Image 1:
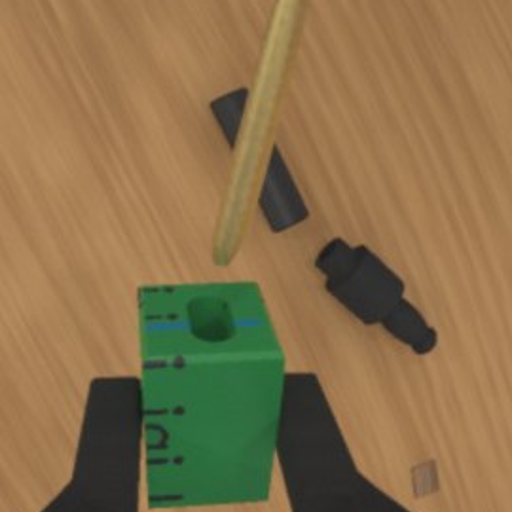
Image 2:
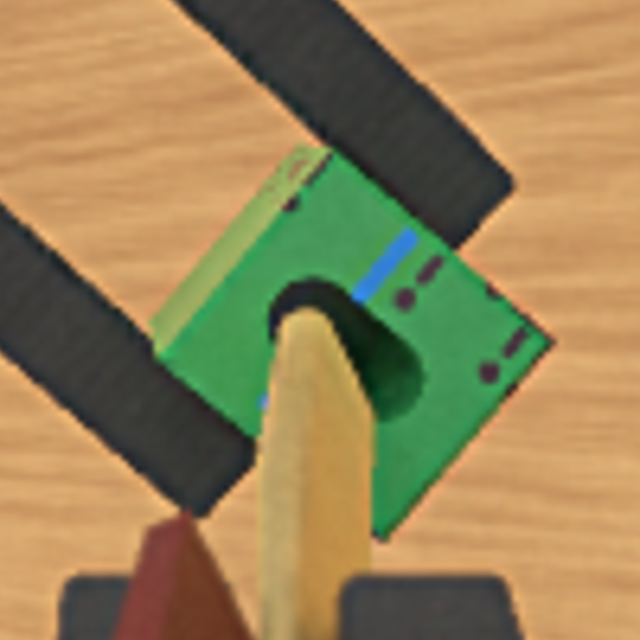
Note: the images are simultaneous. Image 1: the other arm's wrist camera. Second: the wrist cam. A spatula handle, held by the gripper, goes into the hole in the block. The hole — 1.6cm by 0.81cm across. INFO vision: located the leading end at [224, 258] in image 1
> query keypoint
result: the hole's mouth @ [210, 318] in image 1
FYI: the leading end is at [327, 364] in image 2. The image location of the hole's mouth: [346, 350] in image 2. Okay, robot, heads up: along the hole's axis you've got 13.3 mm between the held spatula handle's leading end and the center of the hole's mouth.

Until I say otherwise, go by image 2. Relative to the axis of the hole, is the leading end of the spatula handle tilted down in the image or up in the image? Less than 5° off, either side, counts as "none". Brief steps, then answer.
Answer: Leading end at [327, 364]
50 mm back along its center line: [306, 591]
If it were straight, that would be at [407, 454]
The difference has a component of 140.8 px down in the image
At about 15.73 px/mm, that's 140.8 / 15.73 = 9.0 mm
Its tail end leans asin(9.0 / 50) = 10° that way, so its leading end points up in the image
So: Up

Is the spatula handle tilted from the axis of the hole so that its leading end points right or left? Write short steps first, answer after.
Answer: Leading end at [327, 364]
50 mm back along its center line: [306, 591]
If it were straight, that would be at [407, 454]
The difference has a component of 96.6 px left
At about 15.87 px/mm, that's 96.6 / 15.87 = 6.1 mm
Its tail end leans asin(6.1 / 50) = 7° that way, so its leading end points right
So: Right

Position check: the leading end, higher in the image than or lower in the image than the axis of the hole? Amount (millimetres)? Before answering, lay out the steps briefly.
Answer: Leading end at [327, 364], hole at [346, 350]
Gap along the axis ≈ 13.3 mm
Pushed straight in, it lands at [312, 348]
Its miss has a component of 1.7 px up in the image
Scale that way ≈ 11.12 px/mm
Offset = 1.7 / 11.12 = 0.2 mm
So: Higher, 0.2 mm

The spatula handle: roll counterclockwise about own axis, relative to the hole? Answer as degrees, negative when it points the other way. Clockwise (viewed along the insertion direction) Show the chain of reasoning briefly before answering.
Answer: Across its leading end, its midline runs from [313, 371] to [342, 358]
Matched to the hole, that would run from [317, 376] to [338, 353]
So it's rolled about 24° clockwise
So: -24

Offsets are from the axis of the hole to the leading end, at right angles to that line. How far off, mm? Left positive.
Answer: 3.0 mm

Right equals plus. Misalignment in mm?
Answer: -3.0 mm
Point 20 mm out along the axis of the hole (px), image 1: [213, 216]
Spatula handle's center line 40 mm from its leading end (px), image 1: [286, 27]
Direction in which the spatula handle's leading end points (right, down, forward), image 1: [-0.20, 0.80, 0.57]
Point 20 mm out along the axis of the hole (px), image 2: [372, 376]
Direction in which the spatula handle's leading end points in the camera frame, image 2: [0.10, -0.41, 0.91]
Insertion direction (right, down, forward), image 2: [-0.03, -0.24, 0.97]
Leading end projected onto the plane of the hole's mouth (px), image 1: [222, 324]
